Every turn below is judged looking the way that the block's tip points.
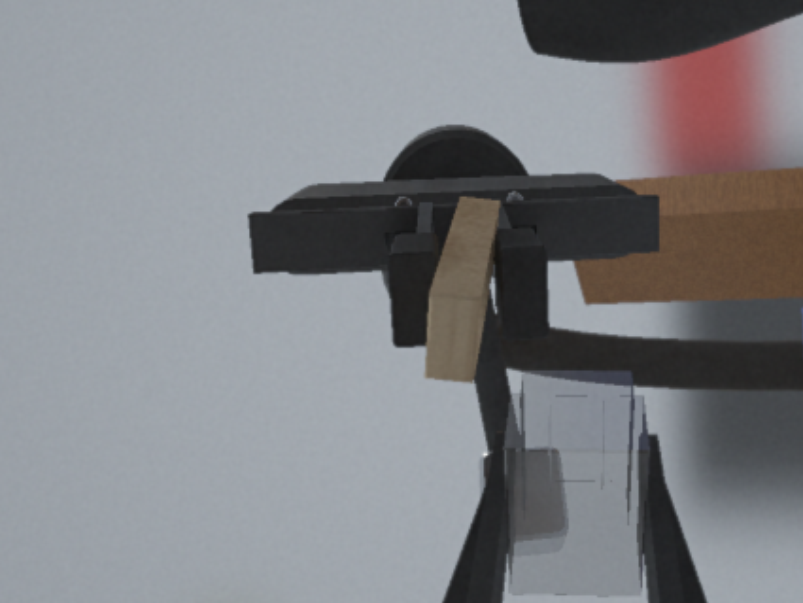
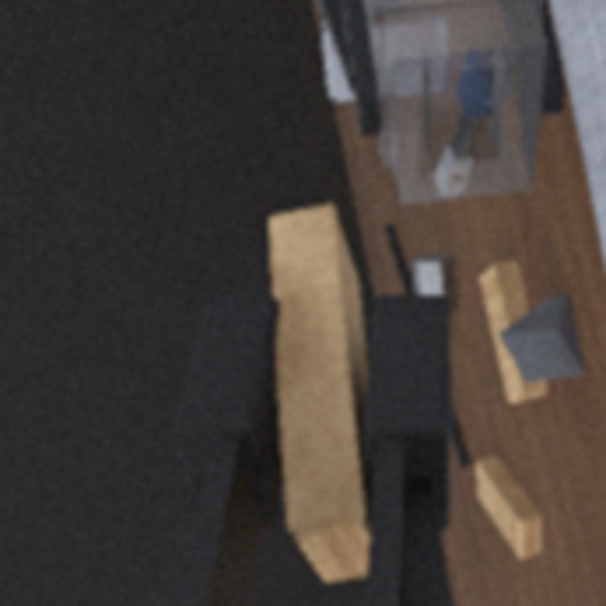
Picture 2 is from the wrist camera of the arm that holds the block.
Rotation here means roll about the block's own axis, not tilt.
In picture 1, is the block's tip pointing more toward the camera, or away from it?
toward
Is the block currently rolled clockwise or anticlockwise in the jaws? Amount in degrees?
anticlockwise, 6 degrees
